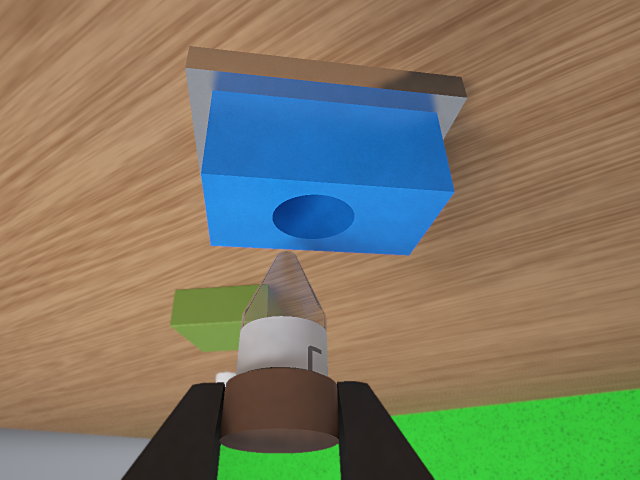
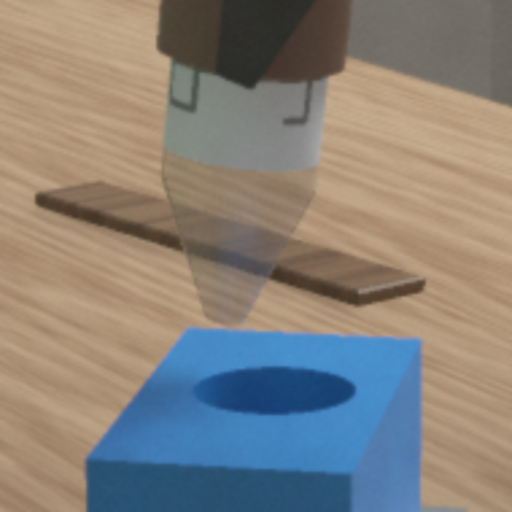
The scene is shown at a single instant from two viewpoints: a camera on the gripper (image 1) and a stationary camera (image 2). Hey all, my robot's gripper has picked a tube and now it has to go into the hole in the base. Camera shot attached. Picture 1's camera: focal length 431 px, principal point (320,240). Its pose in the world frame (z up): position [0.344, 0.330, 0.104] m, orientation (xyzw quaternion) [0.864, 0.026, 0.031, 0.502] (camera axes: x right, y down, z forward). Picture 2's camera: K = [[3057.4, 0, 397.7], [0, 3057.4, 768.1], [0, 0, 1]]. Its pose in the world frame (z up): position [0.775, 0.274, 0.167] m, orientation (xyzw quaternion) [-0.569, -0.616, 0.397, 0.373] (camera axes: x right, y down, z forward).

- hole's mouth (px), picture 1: (313,218)
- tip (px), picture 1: (286,256)
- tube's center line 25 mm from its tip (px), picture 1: (283,336)
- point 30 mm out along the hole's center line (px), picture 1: (315,318)
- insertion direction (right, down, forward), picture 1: [-0.03, -0.87, 0.49]
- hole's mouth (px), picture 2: (274,390)
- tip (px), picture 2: (224,319)
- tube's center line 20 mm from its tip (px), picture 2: (238,183)
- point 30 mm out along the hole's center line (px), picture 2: (272,183)
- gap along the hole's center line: 8 mm
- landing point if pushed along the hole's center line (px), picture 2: (225,373)
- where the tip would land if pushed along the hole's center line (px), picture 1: (287,232)
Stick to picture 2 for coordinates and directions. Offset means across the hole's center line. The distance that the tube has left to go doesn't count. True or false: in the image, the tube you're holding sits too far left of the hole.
True
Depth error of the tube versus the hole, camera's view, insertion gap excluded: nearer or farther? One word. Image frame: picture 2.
farther
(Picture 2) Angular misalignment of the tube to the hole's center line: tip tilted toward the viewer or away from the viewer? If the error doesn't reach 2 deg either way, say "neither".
neither
